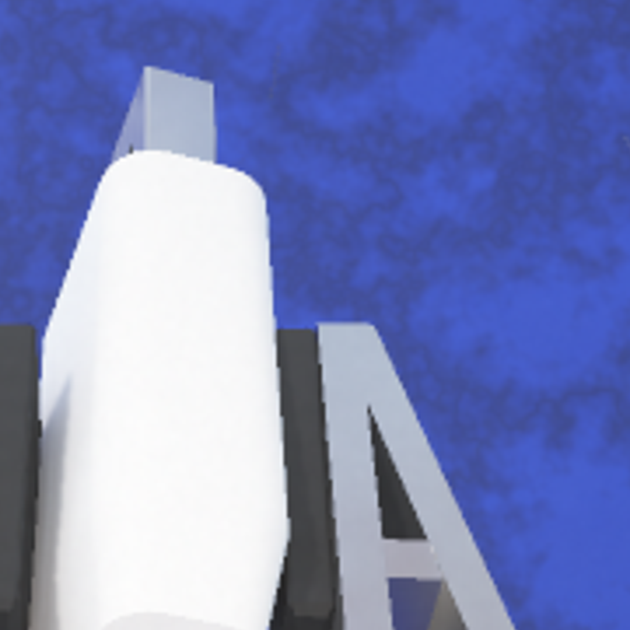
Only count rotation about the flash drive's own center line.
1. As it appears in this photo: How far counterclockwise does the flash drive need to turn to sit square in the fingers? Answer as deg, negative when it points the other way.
16.3
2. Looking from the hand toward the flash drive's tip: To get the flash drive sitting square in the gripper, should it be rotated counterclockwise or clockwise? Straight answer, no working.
Counterclockwise
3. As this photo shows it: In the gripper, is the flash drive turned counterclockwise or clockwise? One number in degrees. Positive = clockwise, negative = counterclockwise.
16.3
